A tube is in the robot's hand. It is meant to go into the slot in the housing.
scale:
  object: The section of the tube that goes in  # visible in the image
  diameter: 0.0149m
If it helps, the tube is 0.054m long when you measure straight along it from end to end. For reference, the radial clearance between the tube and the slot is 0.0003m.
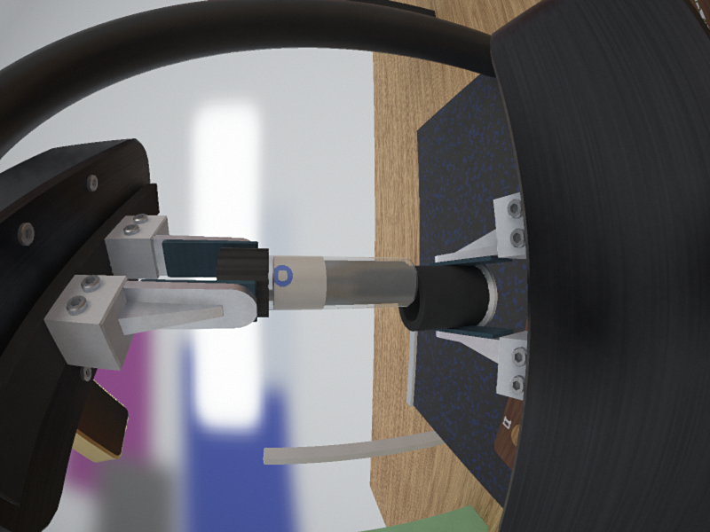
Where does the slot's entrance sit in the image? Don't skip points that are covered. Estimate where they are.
[409, 298]
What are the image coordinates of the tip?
[407, 282]
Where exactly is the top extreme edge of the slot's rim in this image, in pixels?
[408, 275]
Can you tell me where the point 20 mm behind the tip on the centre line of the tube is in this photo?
[343, 282]
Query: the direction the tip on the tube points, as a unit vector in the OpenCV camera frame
[0.96, 0.01, 0.29]
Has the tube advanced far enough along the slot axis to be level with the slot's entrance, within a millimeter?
No
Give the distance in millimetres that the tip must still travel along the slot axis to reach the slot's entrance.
4 mm
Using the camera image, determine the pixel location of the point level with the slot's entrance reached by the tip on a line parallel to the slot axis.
[418, 281]
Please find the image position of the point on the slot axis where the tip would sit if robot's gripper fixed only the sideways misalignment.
[399, 298]
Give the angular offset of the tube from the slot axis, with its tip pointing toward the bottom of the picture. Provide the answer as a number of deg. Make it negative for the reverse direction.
0
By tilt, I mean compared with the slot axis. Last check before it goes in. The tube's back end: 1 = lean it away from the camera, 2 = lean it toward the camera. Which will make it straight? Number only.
1
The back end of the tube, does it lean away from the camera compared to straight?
No
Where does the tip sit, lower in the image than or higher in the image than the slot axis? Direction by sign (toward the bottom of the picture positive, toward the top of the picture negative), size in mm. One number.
-5
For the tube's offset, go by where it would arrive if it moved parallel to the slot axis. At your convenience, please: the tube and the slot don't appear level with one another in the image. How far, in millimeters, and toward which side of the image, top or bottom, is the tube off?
Toward the top, 5 mm
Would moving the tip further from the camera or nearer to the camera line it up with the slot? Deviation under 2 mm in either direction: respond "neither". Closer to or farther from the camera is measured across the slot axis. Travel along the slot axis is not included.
Further
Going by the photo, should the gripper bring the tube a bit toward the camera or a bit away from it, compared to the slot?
A bit away from the camera, 7 mm.
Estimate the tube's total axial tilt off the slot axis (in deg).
3
